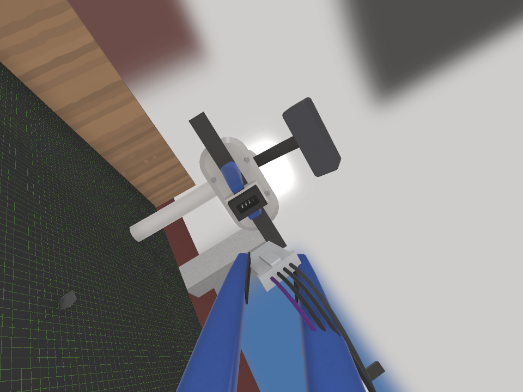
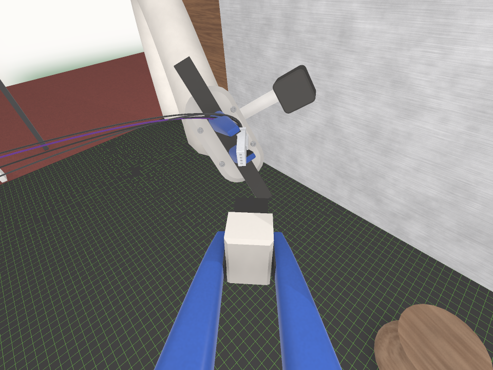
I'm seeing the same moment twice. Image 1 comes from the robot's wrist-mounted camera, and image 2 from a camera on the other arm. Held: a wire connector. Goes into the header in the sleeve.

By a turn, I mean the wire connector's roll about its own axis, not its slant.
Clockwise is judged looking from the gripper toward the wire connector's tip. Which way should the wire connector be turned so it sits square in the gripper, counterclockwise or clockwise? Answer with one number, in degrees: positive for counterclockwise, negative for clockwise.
-30
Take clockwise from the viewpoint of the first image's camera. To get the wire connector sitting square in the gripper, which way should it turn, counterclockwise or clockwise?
Clockwise
